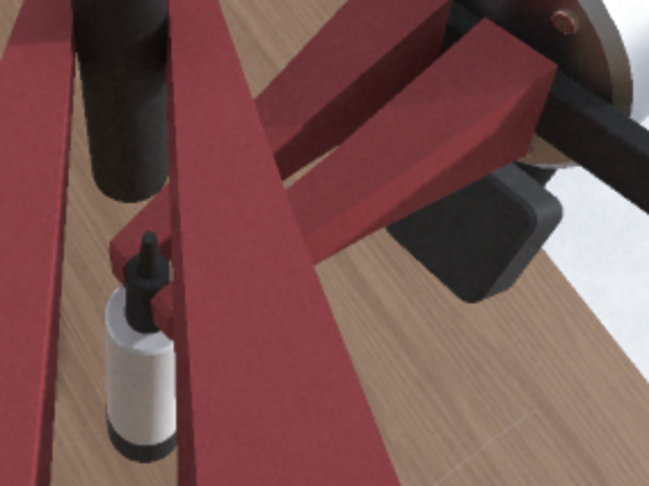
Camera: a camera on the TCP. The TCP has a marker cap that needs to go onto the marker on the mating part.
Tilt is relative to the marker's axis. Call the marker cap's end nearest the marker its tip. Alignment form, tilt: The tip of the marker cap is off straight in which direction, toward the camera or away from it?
The tip is off straight by 6° away from the camera.
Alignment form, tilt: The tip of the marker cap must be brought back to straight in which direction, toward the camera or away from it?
The tip must be brought back 6° toward the camera.
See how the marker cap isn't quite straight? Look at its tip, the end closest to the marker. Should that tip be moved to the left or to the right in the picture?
Left
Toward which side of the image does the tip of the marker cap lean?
Right
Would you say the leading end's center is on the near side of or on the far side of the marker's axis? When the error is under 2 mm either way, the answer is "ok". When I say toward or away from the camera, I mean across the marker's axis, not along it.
ok
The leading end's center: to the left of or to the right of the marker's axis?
Left
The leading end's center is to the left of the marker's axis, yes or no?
Yes
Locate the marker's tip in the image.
(149, 237)
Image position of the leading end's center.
(130, 169)
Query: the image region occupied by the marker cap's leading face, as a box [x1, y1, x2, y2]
[92, 137, 169, 203]
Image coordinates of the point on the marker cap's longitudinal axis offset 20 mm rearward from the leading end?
(125, 91)
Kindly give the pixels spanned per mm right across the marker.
6.0
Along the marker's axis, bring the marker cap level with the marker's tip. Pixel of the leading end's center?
(130, 243)
